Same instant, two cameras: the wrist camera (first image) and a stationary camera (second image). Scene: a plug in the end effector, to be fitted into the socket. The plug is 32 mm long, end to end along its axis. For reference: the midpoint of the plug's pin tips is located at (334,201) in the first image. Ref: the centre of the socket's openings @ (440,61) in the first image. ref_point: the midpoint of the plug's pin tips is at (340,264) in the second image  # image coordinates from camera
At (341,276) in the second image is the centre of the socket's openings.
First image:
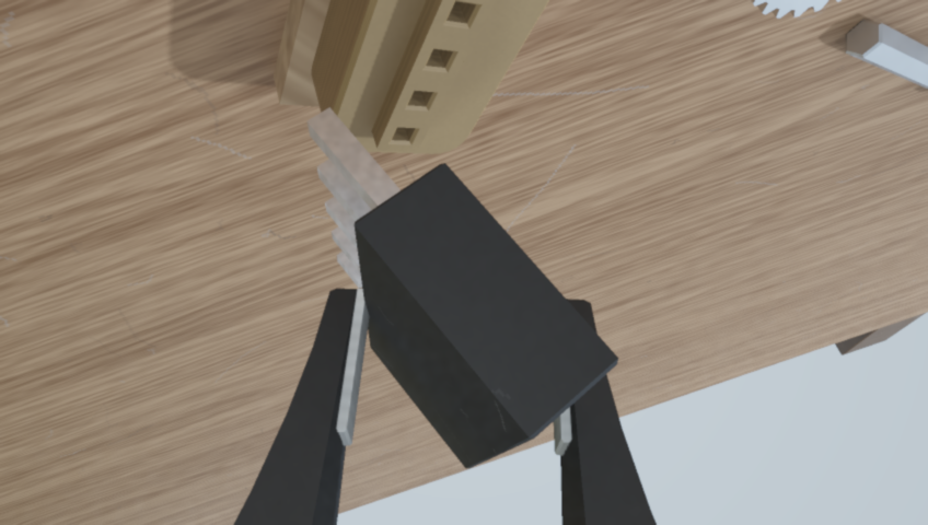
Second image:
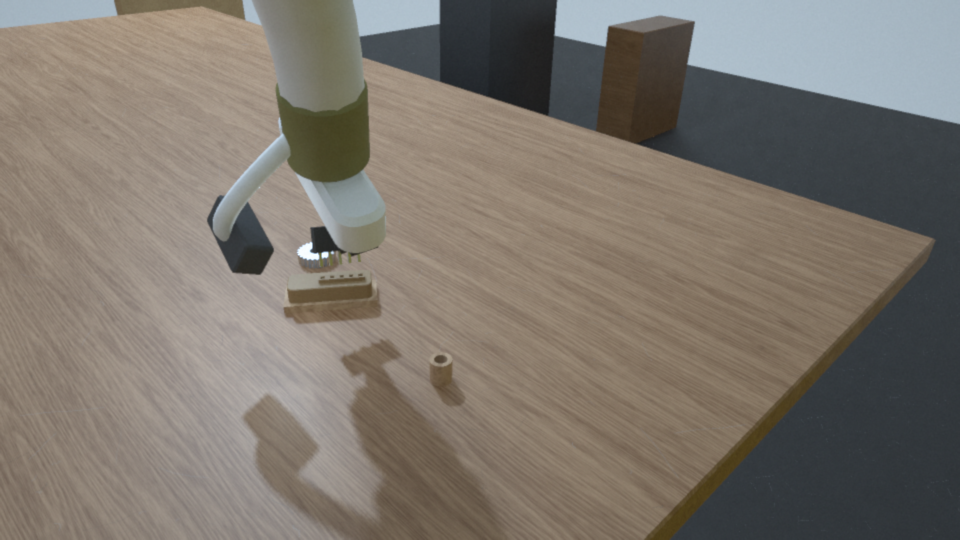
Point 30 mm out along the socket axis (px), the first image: (507,239)
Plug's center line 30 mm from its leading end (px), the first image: (509,414)
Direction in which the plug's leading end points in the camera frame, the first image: [-0.64, -0.74, 0.21]
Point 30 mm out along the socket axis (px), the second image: (338,245)
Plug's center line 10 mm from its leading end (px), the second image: (339,252)
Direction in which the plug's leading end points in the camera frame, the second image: [0.07, 0.99, 0.12]
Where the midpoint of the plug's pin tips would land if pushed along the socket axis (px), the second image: (342,288)
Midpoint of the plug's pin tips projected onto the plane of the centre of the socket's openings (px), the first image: (297,51)
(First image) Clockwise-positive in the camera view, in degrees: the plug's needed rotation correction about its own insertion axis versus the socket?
21.6°
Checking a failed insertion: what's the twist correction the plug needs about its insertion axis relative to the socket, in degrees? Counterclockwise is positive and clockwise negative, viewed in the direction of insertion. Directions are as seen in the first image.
-21.6°
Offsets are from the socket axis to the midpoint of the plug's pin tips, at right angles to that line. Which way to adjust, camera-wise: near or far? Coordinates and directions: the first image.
Far.
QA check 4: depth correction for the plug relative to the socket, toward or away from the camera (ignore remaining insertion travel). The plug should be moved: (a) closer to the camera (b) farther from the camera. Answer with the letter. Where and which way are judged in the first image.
b
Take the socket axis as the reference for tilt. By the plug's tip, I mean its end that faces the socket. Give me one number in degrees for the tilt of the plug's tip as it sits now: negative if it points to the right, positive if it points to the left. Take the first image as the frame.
+22.0°
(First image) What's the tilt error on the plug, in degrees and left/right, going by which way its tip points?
22.0° left
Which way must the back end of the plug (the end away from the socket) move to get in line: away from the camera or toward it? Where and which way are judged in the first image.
Toward it
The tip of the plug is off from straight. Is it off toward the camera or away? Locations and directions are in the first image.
toward
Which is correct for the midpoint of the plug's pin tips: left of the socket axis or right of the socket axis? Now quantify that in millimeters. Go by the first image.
Left, 17.8 mm
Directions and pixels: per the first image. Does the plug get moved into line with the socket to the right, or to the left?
right
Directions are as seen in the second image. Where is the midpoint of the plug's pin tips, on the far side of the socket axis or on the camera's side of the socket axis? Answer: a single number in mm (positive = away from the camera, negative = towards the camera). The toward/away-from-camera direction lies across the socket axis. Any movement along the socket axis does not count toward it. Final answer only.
-20.0
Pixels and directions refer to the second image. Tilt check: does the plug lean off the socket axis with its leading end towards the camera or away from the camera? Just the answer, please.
Towards
